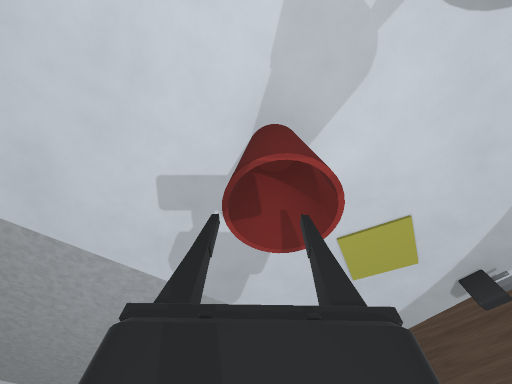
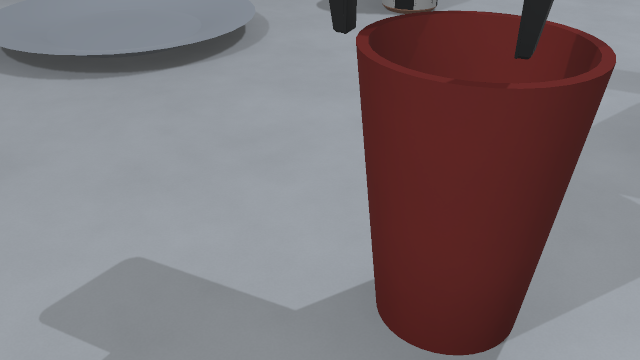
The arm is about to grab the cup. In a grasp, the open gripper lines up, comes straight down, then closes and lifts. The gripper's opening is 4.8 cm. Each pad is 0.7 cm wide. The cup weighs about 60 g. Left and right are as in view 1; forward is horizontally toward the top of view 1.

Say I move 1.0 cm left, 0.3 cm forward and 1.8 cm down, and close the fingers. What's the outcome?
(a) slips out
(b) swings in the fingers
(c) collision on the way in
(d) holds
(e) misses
d
